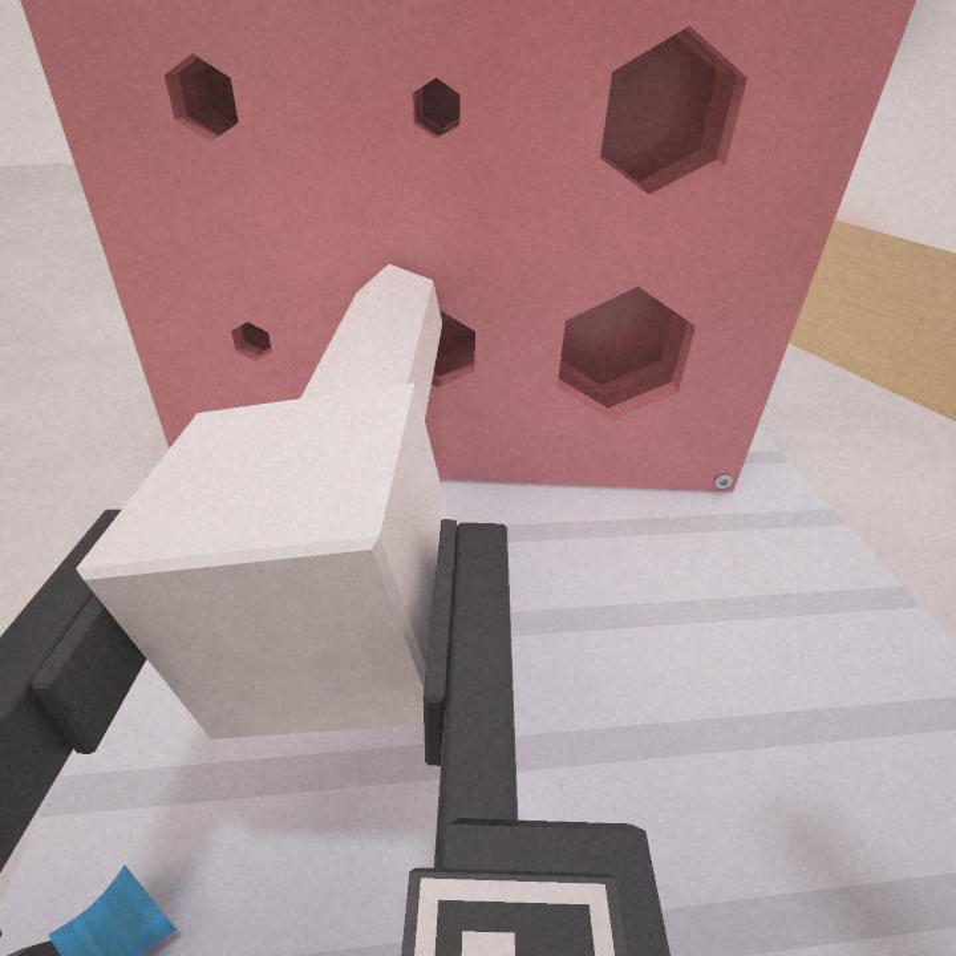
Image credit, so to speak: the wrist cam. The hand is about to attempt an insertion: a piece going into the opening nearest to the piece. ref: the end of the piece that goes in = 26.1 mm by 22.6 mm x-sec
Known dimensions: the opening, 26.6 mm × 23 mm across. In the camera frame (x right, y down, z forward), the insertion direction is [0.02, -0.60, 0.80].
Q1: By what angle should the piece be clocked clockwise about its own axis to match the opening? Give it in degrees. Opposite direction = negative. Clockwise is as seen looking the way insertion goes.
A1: 11
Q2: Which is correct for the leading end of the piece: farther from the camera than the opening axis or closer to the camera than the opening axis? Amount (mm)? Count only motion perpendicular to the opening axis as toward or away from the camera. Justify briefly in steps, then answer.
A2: Tip at (400, 308), opening at (437, 350)
Gap along the axis ≈ 2.6 mm
Pushed straight in, it lands at (401, 305)
Its miss has a component of 32.8 px closer to the camera
Scale that way ≈ 3.08 px/mm
Offset = 32.8 / 3.08 = 10.6 mm
=> closer, 10.6 mm
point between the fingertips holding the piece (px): (312, 547)
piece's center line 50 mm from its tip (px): (371, 390)
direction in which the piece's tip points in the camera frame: [0.02, -0.60, 0.80]
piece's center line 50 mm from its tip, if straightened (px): (371, 390)
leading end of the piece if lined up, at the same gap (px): (437, 353)
